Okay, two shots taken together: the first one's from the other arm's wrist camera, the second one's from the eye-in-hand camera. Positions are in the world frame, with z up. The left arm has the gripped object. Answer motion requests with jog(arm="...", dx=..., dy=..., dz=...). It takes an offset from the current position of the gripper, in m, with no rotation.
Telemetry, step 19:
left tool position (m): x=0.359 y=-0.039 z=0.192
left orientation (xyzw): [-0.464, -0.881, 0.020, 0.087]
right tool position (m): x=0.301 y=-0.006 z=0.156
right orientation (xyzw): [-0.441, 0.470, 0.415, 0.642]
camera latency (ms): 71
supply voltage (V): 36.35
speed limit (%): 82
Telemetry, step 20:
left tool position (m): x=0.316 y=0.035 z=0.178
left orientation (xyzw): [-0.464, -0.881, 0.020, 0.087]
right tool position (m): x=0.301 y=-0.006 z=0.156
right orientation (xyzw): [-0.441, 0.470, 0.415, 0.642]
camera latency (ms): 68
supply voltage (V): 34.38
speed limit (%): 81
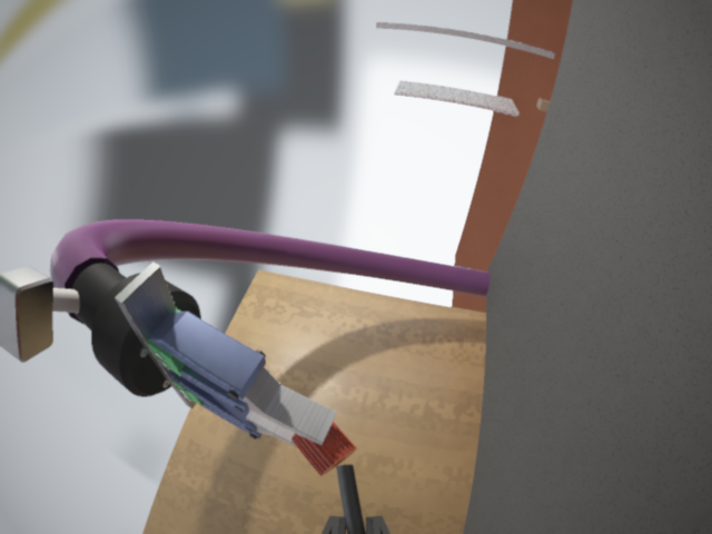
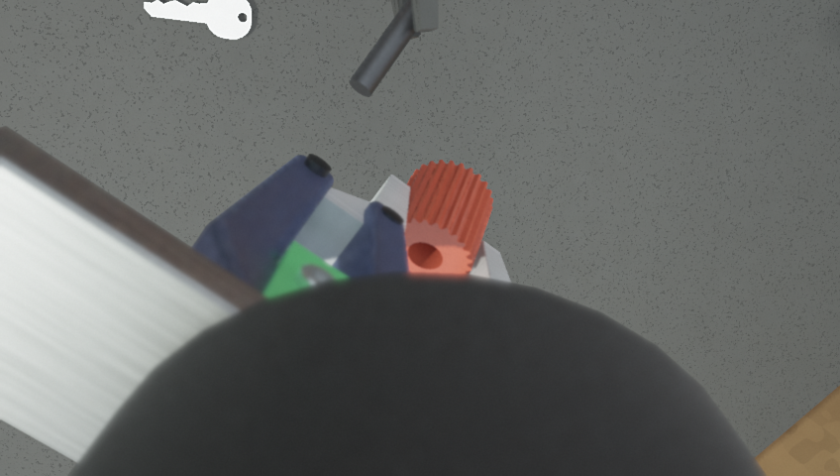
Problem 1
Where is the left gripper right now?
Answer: x=0.316 y=0.035 z=0.178

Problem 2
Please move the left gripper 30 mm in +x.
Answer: jog(arm="left", dx=0.030, dy=0.000, dz=0.000)

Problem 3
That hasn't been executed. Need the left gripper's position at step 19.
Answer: x=0.359 y=-0.039 z=0.192
